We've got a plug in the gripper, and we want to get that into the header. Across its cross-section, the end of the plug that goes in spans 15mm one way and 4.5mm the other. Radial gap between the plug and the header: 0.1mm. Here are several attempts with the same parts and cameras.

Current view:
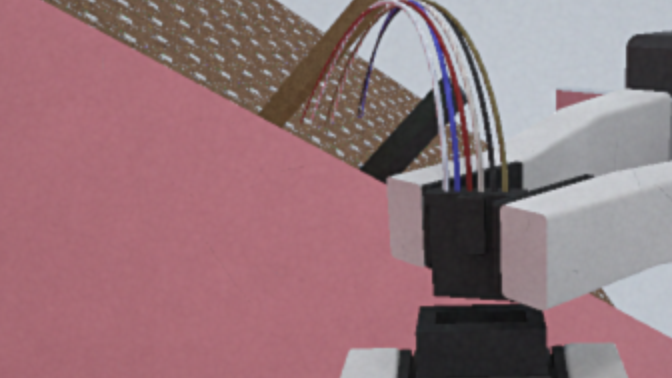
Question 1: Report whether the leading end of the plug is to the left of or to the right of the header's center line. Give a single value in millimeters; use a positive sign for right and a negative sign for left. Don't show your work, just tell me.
-0.1
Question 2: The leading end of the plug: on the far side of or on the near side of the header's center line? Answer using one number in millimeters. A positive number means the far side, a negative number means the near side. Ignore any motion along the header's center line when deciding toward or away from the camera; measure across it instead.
2.1
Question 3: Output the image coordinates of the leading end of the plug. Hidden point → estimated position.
x=479, y=295
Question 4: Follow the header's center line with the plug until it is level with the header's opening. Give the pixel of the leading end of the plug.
x=479, y=311

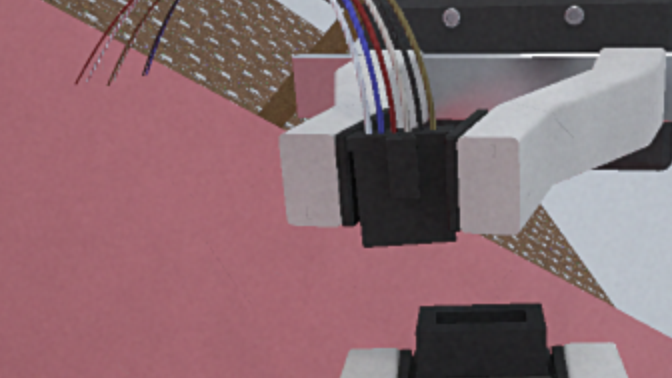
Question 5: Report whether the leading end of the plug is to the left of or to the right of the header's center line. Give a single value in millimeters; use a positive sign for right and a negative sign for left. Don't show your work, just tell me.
-11.1
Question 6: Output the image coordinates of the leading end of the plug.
x=410, y=240
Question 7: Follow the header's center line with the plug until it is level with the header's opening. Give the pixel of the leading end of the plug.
x=414, y=319

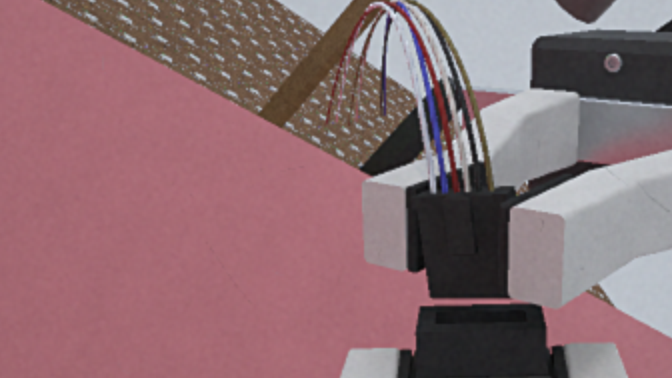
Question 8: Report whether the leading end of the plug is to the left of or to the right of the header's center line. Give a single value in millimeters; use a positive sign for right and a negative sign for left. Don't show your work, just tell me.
-0.8
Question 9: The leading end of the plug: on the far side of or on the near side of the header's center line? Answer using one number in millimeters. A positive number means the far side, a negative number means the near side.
2.3
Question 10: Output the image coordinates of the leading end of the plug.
x=475, y=294
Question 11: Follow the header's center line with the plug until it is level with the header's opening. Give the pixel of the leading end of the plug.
x=475, y=311

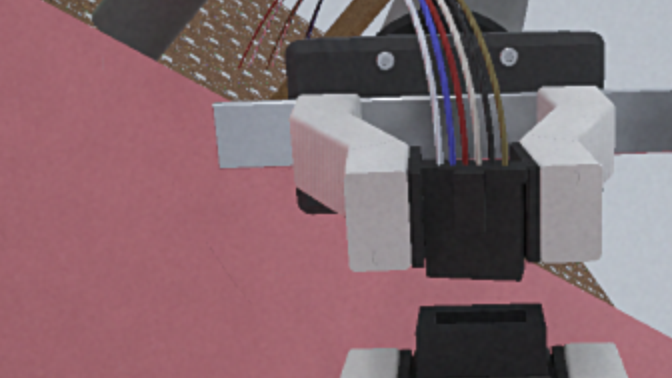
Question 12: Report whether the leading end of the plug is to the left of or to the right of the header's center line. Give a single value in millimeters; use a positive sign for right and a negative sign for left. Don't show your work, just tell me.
-0.6
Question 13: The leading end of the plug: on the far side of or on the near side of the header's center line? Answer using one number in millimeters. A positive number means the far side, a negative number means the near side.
-5.0
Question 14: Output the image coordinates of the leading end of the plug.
x=476, y=274
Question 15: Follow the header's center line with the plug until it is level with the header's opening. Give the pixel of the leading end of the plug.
x=477, y=329

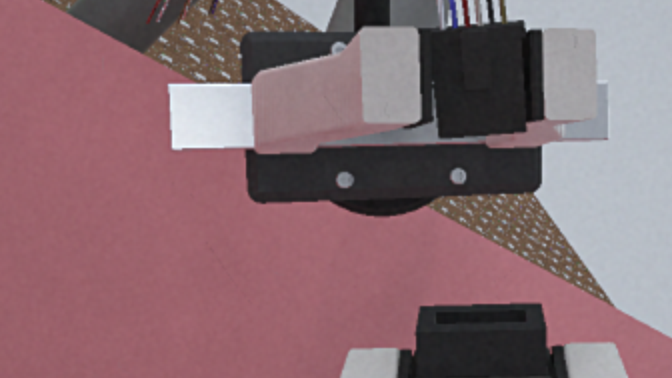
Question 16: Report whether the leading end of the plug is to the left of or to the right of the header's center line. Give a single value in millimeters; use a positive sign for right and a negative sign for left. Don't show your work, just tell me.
1.1
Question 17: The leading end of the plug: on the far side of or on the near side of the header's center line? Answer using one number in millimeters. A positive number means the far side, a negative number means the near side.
12.1
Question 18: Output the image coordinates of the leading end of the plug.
x=482, y=132
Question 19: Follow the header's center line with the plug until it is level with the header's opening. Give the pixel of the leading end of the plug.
x=486, y=289

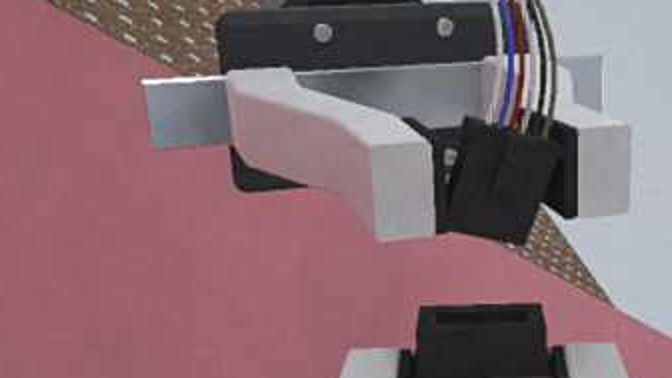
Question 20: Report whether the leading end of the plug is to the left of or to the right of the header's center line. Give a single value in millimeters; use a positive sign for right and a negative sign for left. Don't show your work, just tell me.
0.2
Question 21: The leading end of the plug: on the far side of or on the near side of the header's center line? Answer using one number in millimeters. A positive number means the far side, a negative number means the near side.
2.1
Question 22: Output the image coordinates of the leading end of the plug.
x=479, y=233
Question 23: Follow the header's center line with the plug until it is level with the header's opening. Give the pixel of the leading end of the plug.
x=481, y=311

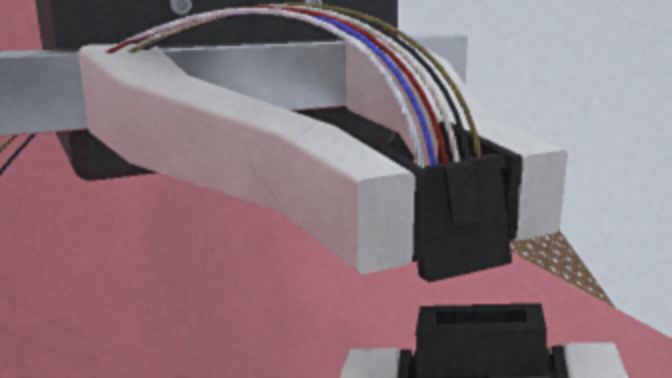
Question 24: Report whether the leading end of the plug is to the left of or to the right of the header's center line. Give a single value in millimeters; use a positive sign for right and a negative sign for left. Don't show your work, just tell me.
-2.2
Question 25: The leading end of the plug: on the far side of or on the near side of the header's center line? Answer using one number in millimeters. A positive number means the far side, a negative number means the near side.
0.0
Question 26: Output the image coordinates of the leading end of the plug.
x=466, y=271
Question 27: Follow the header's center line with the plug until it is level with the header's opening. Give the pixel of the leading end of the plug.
x=467, y=317

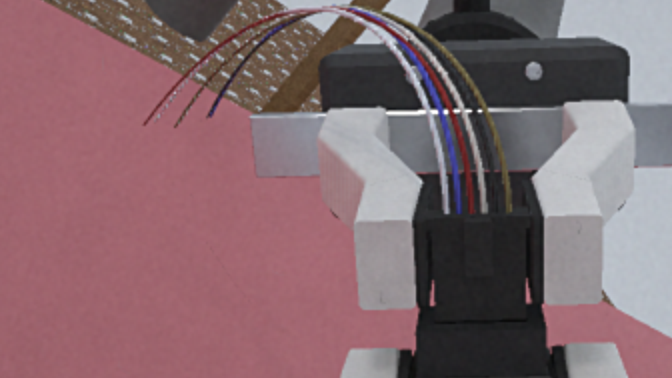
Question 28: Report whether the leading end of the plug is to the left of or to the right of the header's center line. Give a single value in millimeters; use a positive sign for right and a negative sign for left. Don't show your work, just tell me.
0.0
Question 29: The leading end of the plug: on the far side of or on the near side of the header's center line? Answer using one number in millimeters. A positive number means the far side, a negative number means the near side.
0.0
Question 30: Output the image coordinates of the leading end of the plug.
x=480, y=316
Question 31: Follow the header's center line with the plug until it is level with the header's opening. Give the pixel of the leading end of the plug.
x=480, y=316
